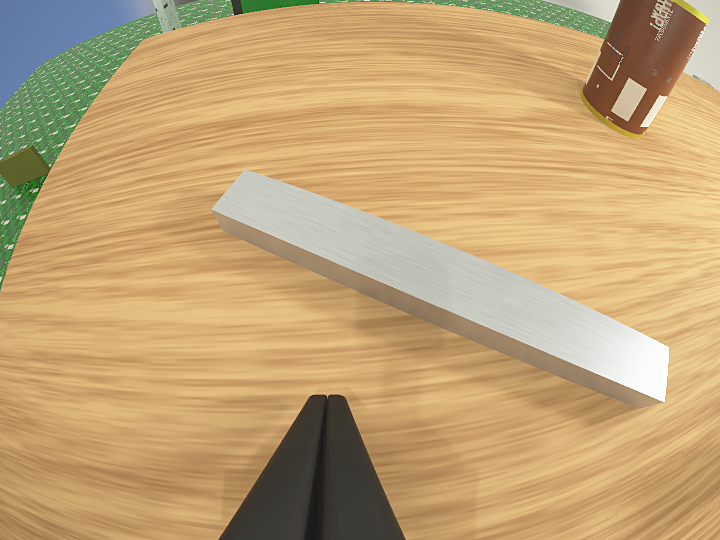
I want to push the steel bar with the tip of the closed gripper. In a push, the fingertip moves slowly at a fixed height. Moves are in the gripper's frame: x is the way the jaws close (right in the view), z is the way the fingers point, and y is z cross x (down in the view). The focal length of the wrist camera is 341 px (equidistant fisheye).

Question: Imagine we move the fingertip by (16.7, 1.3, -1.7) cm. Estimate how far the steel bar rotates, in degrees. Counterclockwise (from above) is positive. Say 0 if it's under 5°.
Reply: 0

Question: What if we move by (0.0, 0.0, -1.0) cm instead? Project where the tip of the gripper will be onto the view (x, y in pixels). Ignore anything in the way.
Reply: (325, 422)

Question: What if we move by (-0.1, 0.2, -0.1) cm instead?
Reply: (325, 405)
